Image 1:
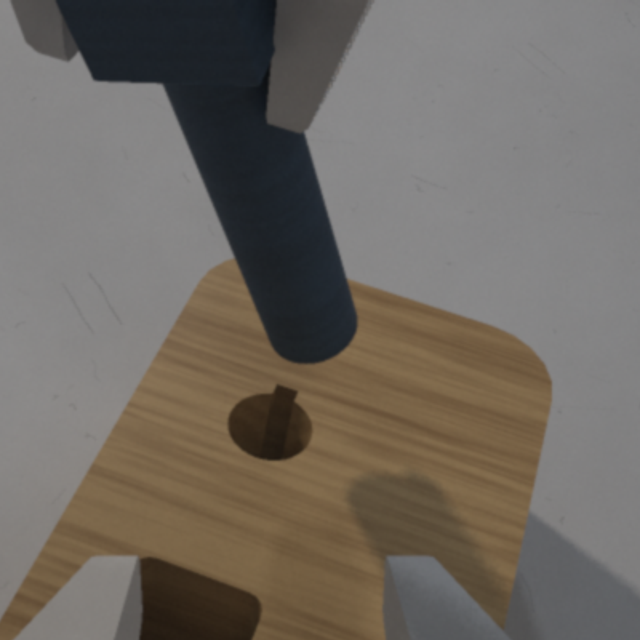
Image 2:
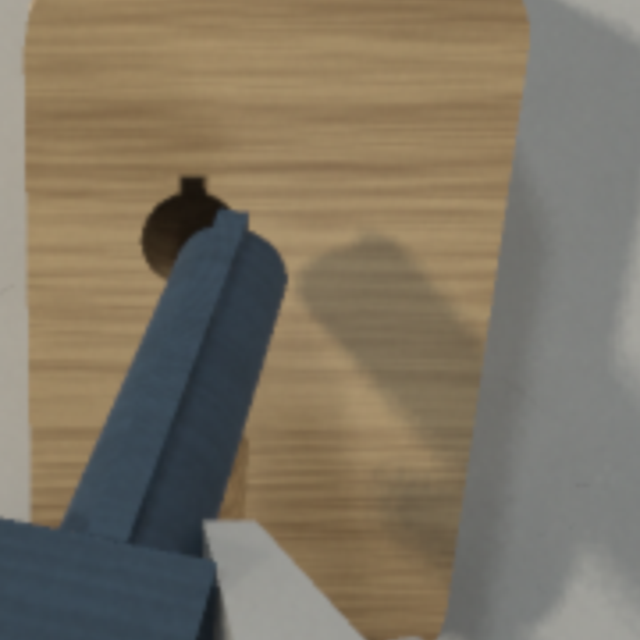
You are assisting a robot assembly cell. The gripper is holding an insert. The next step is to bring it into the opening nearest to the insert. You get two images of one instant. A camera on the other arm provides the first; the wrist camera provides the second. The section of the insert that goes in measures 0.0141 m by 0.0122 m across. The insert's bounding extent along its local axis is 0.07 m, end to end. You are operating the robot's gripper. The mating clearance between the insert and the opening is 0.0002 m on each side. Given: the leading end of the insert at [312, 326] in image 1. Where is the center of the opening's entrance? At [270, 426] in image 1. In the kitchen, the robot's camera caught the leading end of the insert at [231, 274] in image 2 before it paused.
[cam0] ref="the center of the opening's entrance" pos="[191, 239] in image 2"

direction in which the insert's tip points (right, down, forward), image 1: [0.25, 0.55, 0.80]
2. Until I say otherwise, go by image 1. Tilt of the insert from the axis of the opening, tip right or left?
right
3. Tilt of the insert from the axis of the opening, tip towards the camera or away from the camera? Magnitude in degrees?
away, 11 degrees
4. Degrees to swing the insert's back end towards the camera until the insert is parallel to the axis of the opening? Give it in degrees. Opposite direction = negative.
-11
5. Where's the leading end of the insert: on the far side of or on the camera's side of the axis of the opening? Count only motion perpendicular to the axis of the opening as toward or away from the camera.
far side
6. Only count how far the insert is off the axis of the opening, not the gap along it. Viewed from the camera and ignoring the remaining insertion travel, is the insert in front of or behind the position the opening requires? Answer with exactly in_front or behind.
behind
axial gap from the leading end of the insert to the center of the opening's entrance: 19.5 mm
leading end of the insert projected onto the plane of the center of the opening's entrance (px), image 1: [292, 418]
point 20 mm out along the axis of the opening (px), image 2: [207, 300]
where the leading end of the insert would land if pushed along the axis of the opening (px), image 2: [212, 218]
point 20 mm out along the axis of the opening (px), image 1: [288, 331]
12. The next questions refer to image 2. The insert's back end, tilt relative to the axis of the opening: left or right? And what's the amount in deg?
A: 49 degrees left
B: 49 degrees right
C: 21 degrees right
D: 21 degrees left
D
